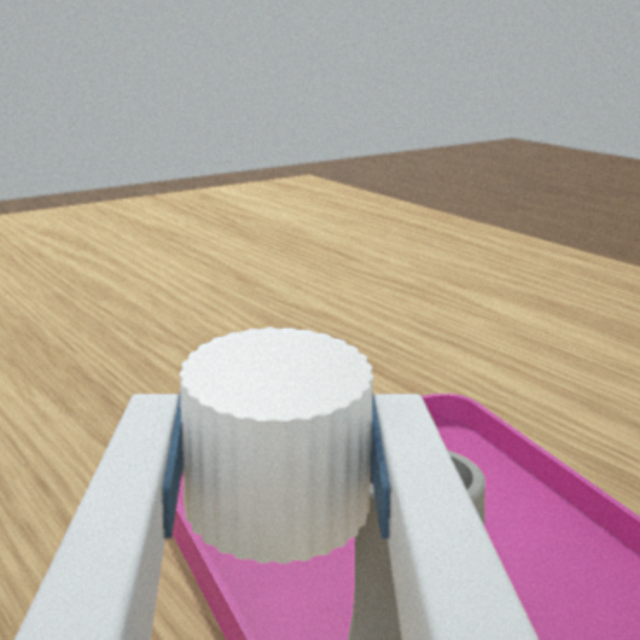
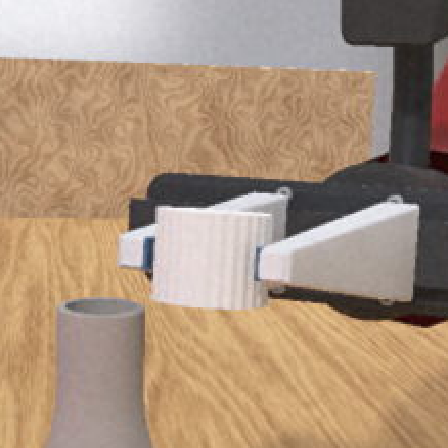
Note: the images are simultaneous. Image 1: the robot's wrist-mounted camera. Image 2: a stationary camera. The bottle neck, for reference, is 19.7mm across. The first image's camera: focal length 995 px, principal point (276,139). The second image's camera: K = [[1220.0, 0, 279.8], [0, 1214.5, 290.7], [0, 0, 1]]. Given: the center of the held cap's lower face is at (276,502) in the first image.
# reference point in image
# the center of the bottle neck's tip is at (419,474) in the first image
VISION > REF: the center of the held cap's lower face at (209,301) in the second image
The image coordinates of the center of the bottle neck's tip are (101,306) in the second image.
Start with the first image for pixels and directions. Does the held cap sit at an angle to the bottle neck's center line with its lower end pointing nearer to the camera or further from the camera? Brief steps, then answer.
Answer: If it were straight, the held cap would be seen about 61° from end-on
It's seen about 55° from end-on
Its top leans 61 - 55 = 6° nearer to the camera, so its lower end points further from the camera
Answer: Further

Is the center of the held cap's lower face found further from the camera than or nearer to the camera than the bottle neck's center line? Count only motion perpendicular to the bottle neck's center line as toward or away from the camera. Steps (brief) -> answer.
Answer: The first image: lower end at (276,502), bottle neck at (419,474)
The second image: lower end at (209,301), bottle neck at (101,306)
Let g be the gap along the axis, d the offset away from the first image's camera, and s the offset to the right in the first image
s ≈ -20.9 mm
In the first image it looks -4.9 mm out along the axis: 0.89 g + 0.46 d + 0.03 s = -4.9
In the second image it looks 1.3 mm out along the axis: 0.98 g - 0.18 d + 0.12 s = 1.3
Solving: g = 1.6 mm, d = -12.4 mm
Answer: Nearer

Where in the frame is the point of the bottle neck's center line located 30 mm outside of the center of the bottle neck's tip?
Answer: (421,283)

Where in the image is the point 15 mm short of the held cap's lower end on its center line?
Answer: (276,406)

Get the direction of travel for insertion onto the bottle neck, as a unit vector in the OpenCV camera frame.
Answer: [0.01, 0.99, 0.15]

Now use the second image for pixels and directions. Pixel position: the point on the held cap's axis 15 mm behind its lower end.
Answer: (213,235)

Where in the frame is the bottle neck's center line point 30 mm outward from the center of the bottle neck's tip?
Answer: (103,172)

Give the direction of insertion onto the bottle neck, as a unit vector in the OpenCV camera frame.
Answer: [-0.04, 0.98, 0.20]

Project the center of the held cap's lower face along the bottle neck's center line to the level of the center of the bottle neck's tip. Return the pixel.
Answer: (209,308)

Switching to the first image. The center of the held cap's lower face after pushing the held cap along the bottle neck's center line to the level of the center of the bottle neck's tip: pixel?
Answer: (276,512)

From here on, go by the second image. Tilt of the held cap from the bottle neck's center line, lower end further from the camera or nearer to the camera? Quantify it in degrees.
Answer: 6° nearer

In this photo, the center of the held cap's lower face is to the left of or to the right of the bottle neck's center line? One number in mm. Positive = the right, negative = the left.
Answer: 24.2
